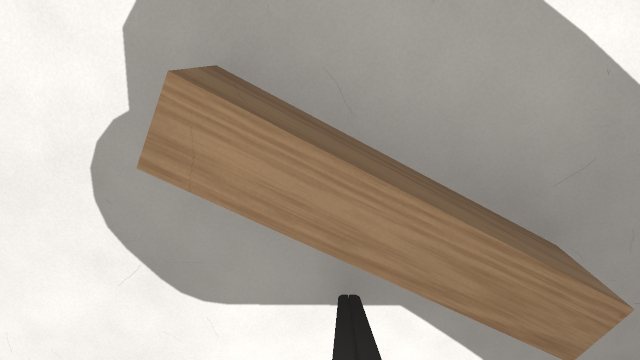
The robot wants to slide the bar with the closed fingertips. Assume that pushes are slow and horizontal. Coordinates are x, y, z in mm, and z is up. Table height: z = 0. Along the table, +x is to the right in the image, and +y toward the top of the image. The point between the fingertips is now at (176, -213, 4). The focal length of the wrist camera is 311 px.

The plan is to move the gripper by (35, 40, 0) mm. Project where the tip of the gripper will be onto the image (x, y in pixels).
(461, 207)

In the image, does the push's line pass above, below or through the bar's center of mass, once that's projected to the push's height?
Below it

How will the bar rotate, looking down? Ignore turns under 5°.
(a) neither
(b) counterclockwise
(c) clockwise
b
